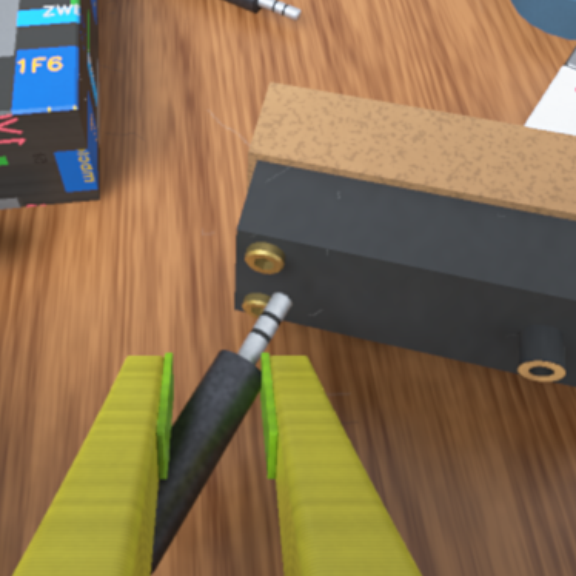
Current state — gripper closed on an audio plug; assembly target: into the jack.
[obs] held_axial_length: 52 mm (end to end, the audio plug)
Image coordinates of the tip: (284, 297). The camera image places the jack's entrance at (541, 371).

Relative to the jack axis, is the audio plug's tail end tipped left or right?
left
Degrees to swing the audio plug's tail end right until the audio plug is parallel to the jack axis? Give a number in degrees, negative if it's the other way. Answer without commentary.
17
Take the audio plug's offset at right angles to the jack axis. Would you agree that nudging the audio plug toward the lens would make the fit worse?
Yes
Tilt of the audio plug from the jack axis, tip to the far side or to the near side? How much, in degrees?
near side, 1°
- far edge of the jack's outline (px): (539, 376)
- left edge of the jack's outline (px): (528, 369)
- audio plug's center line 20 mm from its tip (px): (222, 398)
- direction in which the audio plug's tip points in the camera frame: [0.52, -0.74, 0.43]
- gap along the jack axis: 0.5 mm
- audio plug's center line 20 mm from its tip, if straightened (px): (257, 409)
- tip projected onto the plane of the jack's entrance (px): (284, 294)
